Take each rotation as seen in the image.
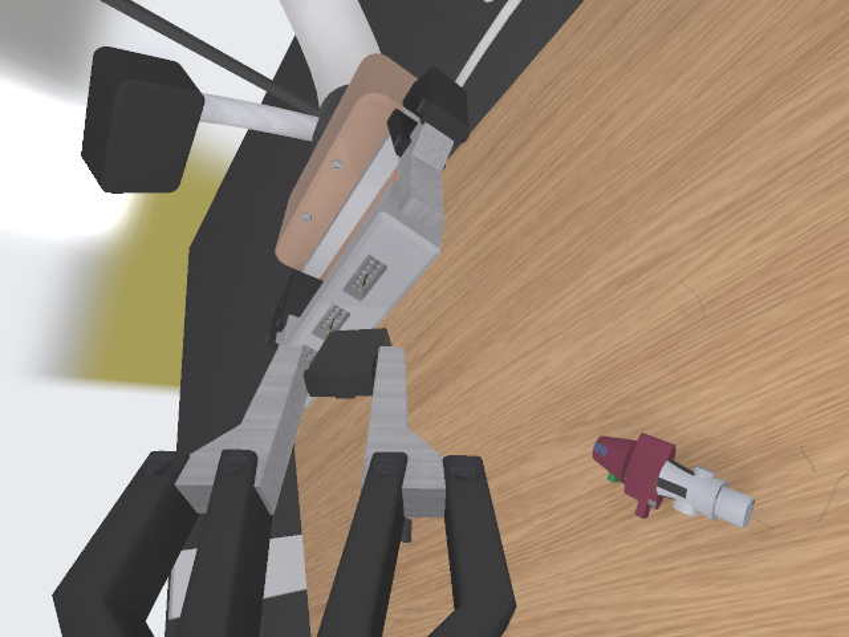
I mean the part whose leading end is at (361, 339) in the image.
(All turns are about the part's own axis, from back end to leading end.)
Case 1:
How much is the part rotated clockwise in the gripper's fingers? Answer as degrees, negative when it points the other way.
-11
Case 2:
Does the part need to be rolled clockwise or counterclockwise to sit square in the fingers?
Clockwise
